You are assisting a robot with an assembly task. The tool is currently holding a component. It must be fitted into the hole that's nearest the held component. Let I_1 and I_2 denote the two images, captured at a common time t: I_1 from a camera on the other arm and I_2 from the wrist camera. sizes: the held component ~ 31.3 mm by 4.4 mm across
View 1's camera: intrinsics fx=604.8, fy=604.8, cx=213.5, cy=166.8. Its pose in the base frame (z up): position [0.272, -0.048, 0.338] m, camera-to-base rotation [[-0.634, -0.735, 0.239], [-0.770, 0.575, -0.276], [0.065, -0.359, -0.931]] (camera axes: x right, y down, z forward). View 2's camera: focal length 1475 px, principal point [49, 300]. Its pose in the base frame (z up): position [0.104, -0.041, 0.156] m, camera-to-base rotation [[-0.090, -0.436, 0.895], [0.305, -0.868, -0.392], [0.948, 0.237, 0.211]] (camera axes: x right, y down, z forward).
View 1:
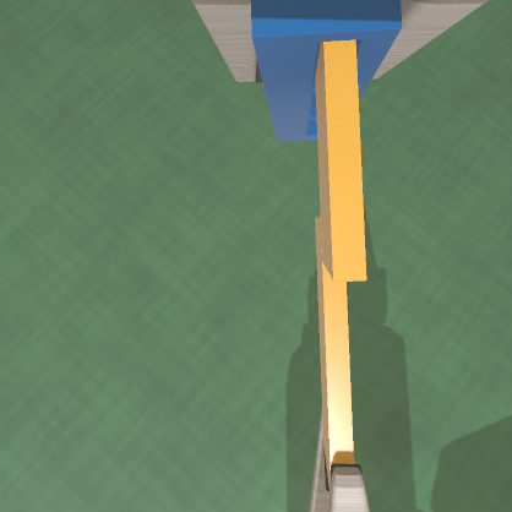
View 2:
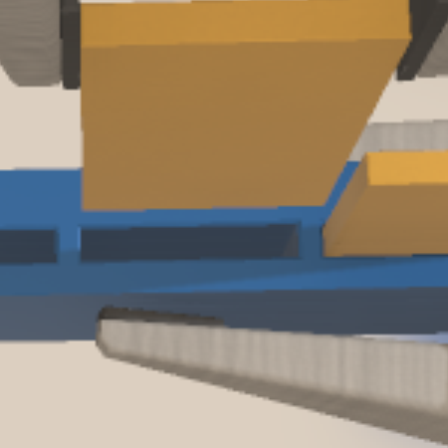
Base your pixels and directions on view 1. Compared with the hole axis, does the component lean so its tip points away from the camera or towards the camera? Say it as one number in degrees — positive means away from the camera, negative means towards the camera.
0

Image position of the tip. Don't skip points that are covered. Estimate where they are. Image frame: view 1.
[327, 216]

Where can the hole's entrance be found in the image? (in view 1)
[322, 106]

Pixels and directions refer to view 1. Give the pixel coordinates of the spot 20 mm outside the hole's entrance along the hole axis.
[325, 196]

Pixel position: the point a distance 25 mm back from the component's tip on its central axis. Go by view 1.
[332, 333]

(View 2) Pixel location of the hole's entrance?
[189, 241]

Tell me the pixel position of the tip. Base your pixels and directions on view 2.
[202, 192]

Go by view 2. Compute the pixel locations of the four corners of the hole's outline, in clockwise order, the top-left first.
[80, 227], [297, 223], [299, 256], [81, 260]

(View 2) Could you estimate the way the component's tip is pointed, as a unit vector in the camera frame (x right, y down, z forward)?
[0.03, 0.23, 0.97]

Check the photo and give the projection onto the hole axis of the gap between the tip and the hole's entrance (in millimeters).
24.4

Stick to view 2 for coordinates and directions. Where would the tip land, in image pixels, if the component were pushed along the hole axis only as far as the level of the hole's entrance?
[189, 242]

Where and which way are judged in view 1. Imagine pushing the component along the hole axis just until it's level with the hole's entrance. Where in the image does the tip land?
[323, 106]
